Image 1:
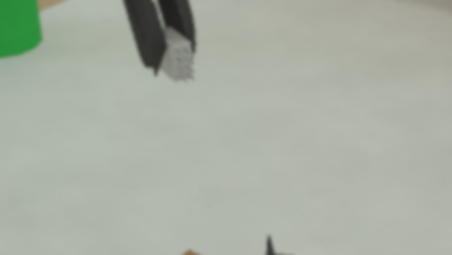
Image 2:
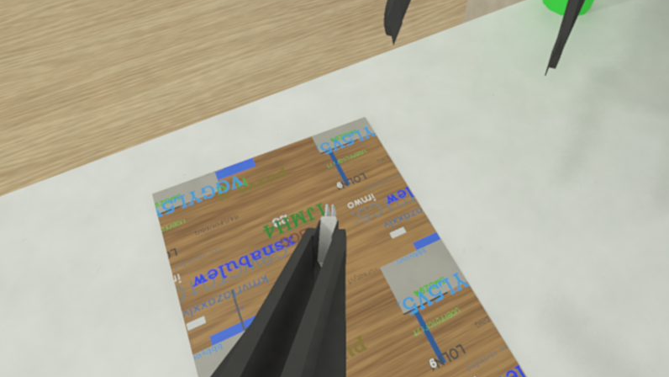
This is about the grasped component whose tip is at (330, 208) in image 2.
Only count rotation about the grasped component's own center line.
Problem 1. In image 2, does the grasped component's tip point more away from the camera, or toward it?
Away
